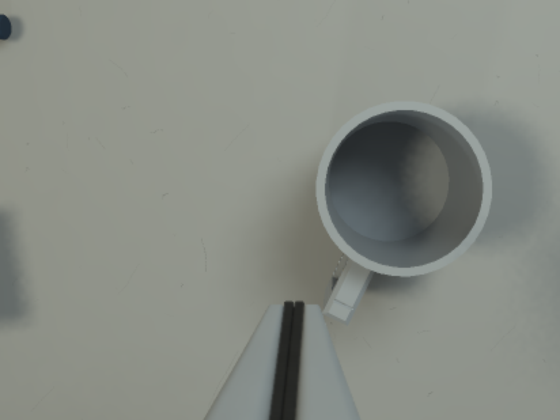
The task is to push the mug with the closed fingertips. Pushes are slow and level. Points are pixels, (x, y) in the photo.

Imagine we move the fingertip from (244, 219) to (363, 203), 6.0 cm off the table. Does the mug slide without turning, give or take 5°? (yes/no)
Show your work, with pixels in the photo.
In the photo, it goes mostly right.
The center of mass is at (387, 196). Projected to the push's height, it's at (392, 200).
The push's line passes through the center of mass.
Pushing right, through the center of mass, slides it with almost no turn.
Answer: yes
